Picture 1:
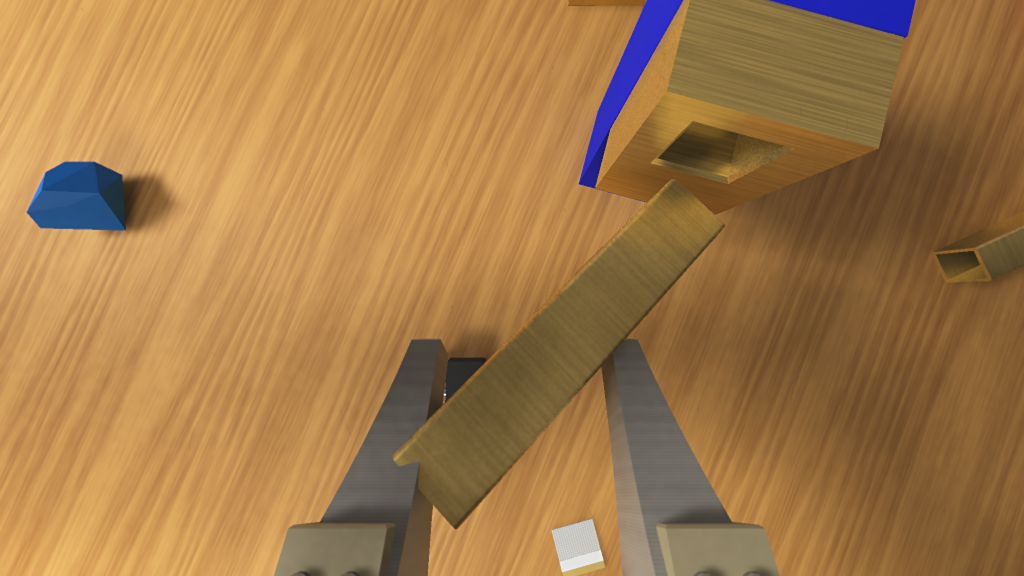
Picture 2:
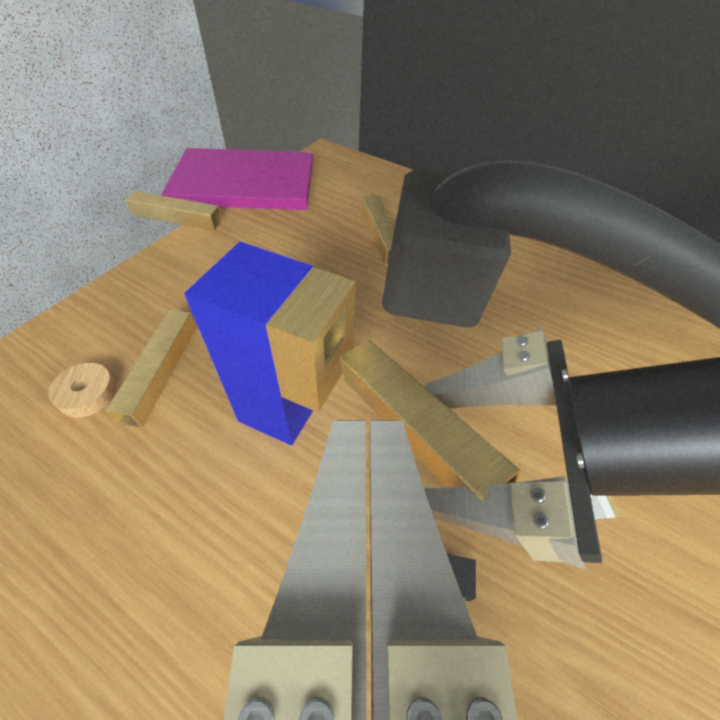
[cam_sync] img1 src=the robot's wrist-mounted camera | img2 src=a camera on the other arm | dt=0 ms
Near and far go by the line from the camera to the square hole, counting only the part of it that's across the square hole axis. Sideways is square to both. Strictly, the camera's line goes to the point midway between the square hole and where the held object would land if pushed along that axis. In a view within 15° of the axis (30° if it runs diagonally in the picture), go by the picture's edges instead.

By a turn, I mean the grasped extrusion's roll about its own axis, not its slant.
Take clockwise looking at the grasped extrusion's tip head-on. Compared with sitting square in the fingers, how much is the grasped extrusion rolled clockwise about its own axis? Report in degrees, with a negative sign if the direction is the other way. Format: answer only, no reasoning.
-10
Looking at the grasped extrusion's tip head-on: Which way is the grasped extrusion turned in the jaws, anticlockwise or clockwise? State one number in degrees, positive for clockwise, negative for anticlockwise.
-10
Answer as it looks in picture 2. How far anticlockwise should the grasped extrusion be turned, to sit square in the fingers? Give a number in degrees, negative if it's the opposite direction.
+10
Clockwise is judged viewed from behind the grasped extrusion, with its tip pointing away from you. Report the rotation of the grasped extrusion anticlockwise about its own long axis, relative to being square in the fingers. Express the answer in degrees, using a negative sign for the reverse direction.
-10
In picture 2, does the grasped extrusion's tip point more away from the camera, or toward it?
away
